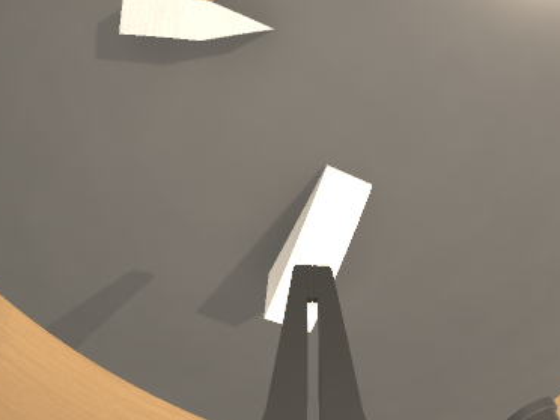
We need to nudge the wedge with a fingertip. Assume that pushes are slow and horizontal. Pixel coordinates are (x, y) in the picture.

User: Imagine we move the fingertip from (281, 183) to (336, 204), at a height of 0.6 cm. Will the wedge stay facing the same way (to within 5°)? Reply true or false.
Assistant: false
